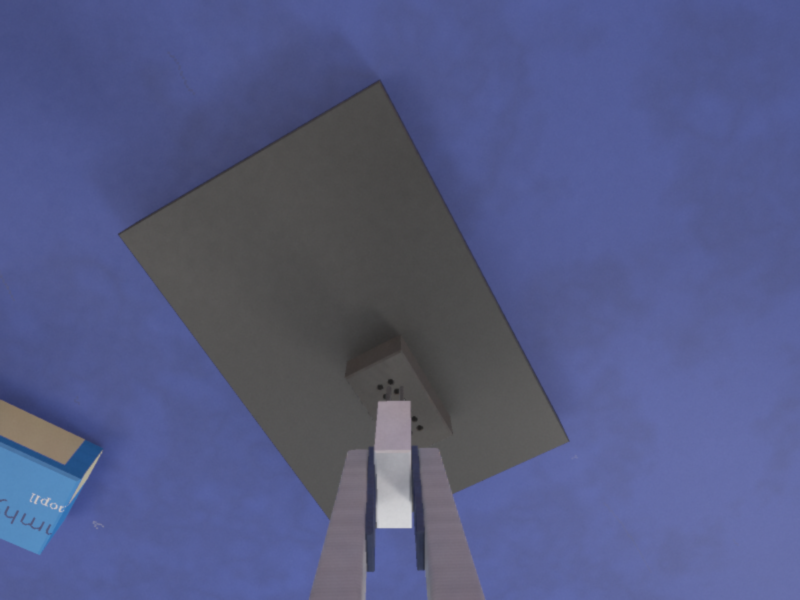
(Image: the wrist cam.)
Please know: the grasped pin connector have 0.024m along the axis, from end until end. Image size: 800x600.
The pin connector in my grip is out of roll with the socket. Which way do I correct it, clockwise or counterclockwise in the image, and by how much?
Counterclockwise, by 28°.
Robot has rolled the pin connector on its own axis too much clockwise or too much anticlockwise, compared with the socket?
clockwise
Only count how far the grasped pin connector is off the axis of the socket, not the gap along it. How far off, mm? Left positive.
0.9 mm
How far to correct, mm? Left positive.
-0.9 mm
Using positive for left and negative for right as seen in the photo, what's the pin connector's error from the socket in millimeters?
+0.9 mm
